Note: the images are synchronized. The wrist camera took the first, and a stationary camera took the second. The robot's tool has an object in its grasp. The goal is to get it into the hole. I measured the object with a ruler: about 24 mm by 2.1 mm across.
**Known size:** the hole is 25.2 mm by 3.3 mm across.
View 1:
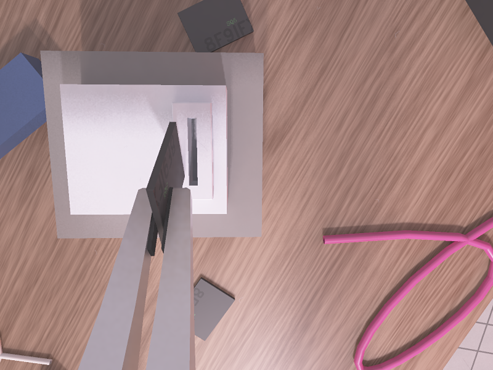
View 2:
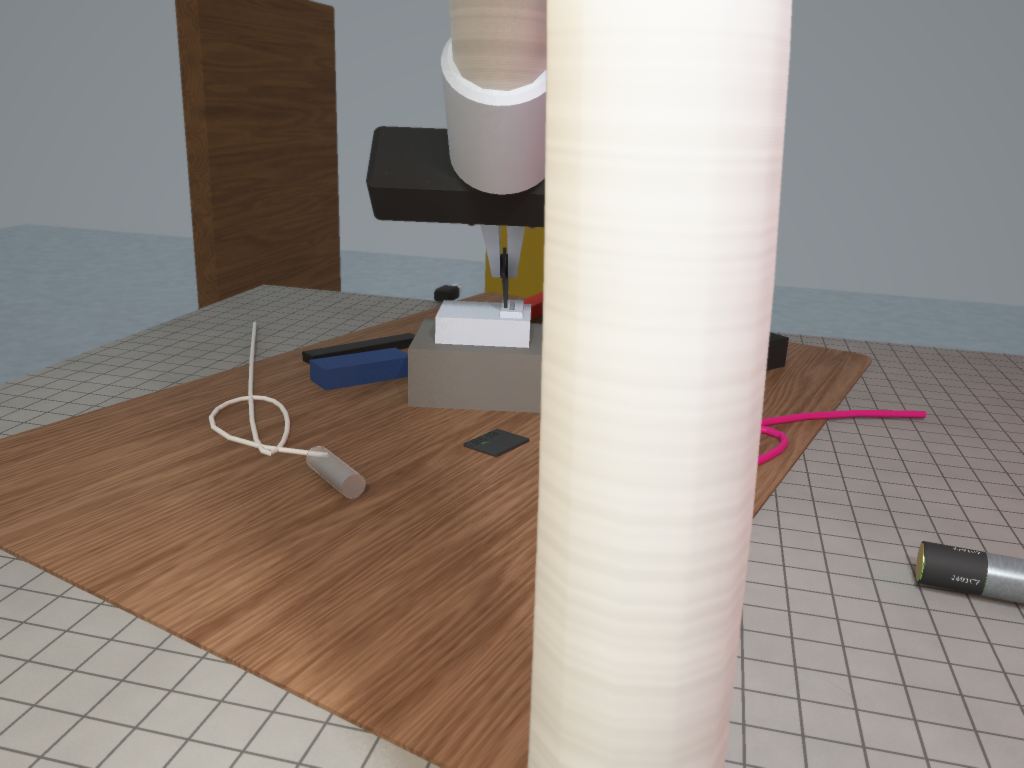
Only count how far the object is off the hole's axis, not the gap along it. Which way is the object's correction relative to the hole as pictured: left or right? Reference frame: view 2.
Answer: Right
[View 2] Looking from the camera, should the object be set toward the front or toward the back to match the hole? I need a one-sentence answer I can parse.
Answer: It should be set toward the front.
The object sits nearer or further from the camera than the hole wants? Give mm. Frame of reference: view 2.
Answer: Further, 1 mm.
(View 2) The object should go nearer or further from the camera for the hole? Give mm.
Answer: Nearer, 1 mm.
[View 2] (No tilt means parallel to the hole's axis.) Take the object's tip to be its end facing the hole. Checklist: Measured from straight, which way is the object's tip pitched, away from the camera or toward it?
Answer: The tip is pitched 34° away from the camera.
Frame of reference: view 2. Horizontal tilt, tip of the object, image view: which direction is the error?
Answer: Right
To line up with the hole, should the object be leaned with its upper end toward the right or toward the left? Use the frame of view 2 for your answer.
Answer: Its upper end should be leaned toward the right.
